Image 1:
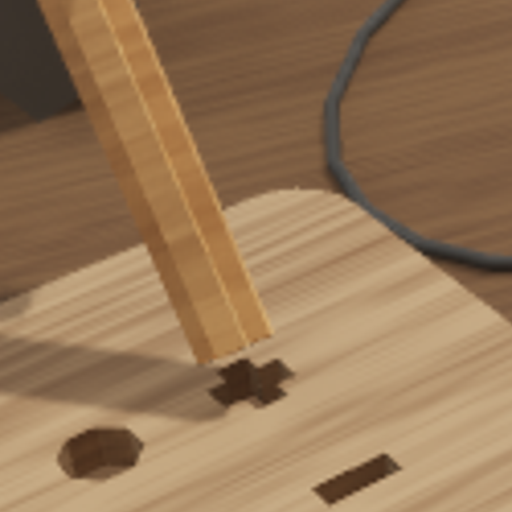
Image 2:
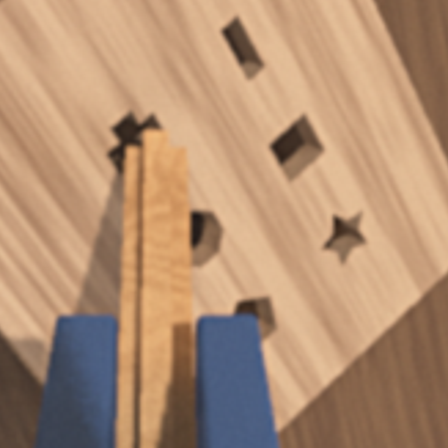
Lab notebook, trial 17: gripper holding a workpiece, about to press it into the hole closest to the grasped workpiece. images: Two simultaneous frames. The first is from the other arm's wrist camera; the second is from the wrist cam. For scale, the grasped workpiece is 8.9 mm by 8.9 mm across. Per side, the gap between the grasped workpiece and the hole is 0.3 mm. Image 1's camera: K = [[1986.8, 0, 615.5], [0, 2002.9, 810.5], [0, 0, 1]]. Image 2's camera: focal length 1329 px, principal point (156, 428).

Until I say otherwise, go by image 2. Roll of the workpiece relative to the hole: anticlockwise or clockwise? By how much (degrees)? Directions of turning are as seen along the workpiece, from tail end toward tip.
clockwise, 29 deg
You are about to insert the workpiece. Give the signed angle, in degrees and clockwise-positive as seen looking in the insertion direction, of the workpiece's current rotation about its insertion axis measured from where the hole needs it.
+29°
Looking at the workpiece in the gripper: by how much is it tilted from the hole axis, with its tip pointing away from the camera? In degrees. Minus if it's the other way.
19
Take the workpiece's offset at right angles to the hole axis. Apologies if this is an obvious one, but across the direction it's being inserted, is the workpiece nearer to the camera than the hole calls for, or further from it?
further
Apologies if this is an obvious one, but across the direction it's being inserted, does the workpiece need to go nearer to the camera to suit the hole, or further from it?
nearer
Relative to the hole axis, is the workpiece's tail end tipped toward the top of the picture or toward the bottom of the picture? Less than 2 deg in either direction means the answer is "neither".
down
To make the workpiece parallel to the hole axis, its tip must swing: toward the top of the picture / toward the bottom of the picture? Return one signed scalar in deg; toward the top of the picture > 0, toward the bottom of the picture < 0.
-29
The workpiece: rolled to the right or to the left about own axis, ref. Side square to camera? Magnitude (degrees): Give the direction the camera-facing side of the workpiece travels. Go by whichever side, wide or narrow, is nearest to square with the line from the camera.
0 deg
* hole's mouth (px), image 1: (251, 383)
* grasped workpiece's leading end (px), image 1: (236, 349)
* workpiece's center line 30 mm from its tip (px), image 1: (122, 85)
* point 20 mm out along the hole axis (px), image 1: (221, 230)
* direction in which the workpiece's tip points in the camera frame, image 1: [0.35, 0.88, 0.33]
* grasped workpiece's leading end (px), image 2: (156, 156)
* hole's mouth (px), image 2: (136, 143)
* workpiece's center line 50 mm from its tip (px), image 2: (156, 378)
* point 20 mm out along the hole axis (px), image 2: (206, 174)
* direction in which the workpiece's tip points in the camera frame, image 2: [0.00, -0.68, 0.73]
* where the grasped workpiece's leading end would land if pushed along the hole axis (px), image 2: (139, 149)
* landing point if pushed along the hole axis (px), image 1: (244, 386)
